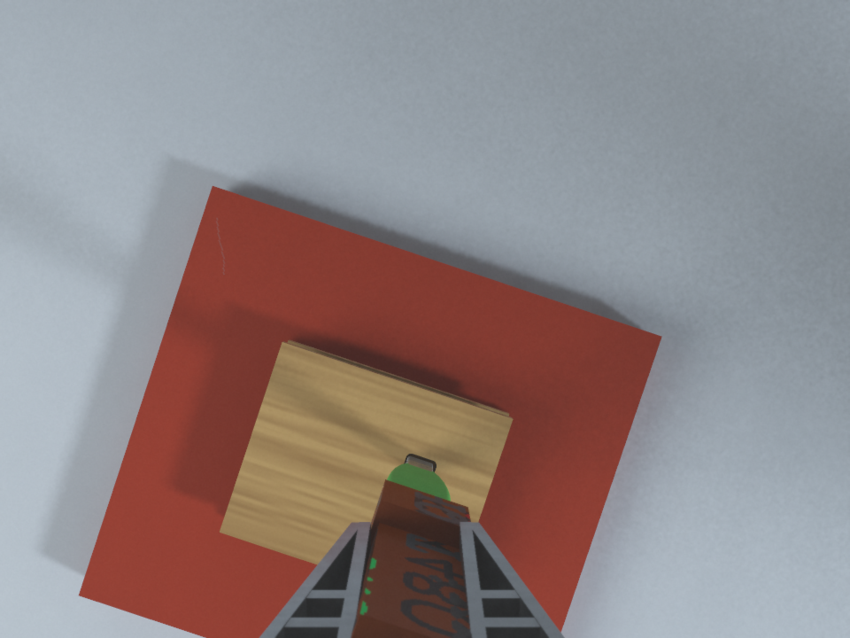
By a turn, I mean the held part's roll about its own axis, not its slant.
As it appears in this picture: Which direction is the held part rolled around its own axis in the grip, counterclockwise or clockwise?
clockwise
